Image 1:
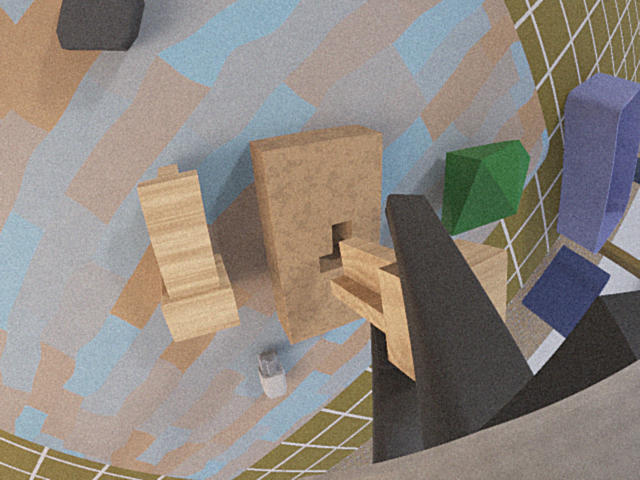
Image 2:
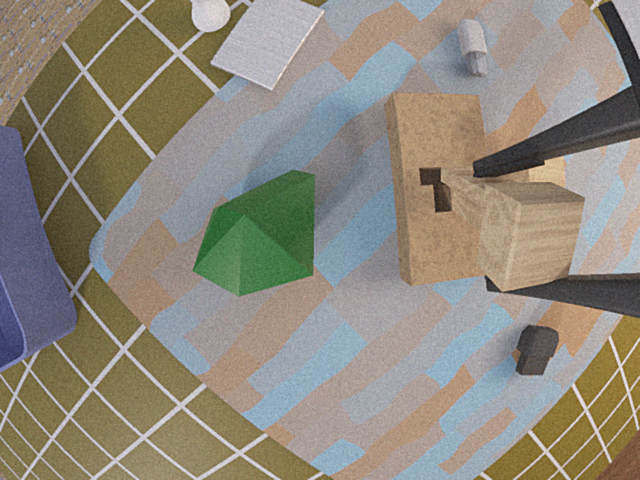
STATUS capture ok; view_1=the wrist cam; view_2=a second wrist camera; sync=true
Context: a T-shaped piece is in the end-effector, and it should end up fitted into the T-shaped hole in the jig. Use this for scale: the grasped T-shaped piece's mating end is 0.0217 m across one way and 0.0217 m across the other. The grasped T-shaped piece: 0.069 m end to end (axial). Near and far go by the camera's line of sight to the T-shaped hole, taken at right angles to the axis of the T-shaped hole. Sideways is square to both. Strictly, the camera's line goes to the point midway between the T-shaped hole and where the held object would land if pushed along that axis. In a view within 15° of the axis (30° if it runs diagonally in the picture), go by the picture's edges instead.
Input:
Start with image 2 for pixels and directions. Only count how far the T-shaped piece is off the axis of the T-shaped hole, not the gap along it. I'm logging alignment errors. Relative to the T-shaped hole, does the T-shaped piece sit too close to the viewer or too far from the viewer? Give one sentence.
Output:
It sits too far from the viewer.
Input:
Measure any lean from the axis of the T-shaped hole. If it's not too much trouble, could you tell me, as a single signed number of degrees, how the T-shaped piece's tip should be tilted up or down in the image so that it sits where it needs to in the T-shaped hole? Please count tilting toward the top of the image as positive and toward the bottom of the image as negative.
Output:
-18°
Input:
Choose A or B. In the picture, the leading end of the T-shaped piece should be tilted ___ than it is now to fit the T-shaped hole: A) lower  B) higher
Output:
A
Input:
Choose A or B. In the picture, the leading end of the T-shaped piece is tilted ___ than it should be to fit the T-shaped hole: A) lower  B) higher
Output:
B
